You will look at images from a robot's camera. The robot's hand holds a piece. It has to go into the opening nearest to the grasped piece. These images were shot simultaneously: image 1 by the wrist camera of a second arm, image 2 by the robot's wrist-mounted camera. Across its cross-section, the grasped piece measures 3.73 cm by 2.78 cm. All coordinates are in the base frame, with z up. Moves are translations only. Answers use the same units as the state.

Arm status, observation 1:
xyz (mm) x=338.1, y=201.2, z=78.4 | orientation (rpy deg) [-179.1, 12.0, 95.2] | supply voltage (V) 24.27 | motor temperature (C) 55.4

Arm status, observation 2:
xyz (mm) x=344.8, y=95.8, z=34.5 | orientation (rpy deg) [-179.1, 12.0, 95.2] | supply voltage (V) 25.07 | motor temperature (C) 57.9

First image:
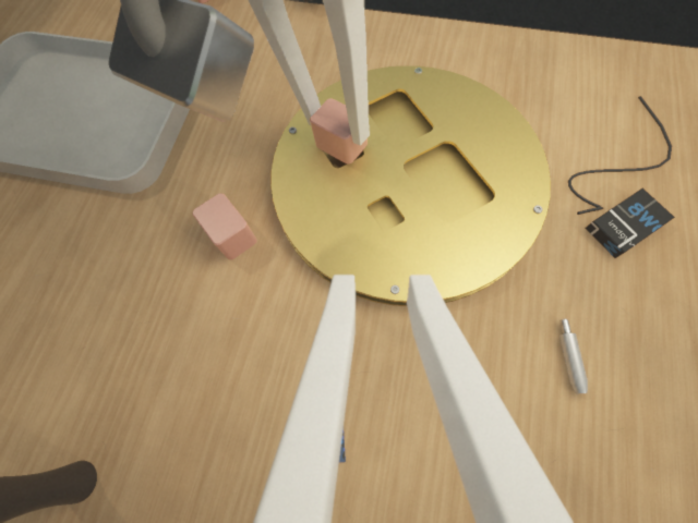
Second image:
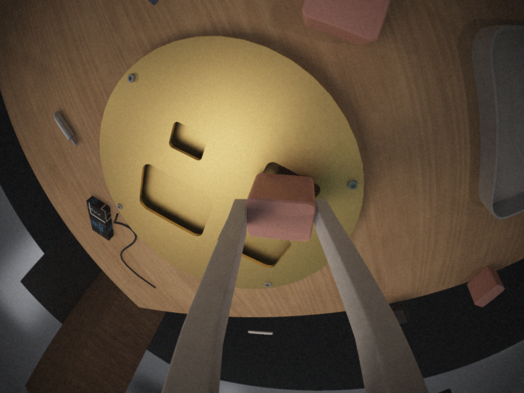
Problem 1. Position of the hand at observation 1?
x=338.1, y=201.2, z=78.4
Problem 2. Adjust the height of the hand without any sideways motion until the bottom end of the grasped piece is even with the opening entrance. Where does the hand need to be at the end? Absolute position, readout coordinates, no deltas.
x=344.8, y=95.8, z=33.3
